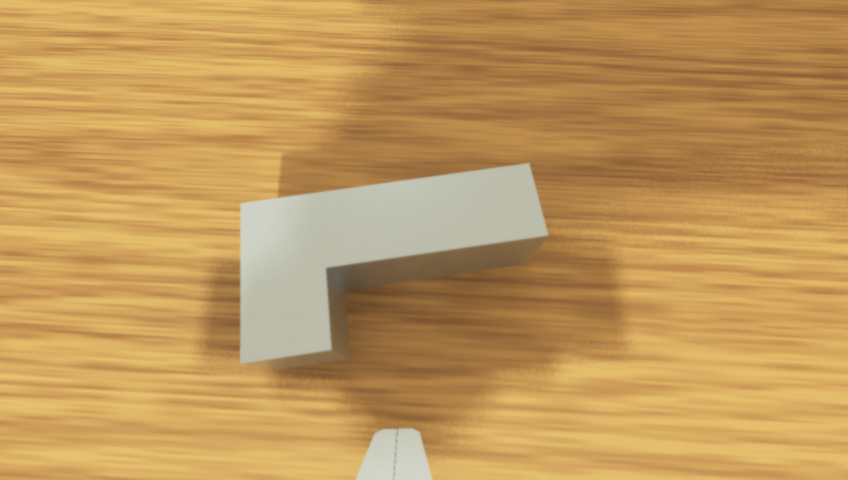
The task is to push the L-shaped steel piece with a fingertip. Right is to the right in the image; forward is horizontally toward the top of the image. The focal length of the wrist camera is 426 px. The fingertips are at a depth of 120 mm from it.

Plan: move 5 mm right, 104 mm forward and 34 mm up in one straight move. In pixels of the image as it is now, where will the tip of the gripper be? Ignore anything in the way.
(412, 51)

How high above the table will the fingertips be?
38 mm

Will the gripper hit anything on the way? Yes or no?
Yes
